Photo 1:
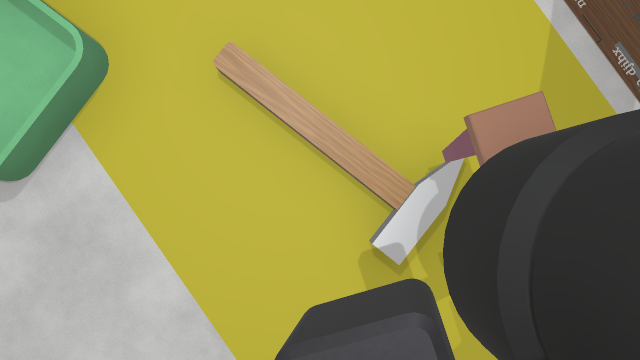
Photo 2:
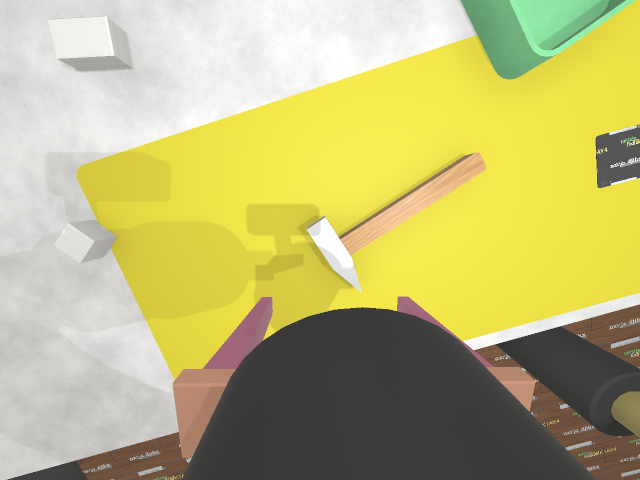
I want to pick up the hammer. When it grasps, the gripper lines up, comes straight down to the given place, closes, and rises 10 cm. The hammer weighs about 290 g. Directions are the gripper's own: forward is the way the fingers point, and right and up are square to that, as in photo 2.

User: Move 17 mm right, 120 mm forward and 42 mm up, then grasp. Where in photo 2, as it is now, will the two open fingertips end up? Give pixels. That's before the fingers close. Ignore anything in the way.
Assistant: (309, 212) and (376, 213)

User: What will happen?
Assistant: A finger hits the hammer on the way in.

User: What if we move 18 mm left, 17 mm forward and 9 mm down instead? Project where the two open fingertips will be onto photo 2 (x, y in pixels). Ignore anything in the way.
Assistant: (249, 304) and (358, 304)

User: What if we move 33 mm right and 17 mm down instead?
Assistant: (331, 333) and (452, 332)
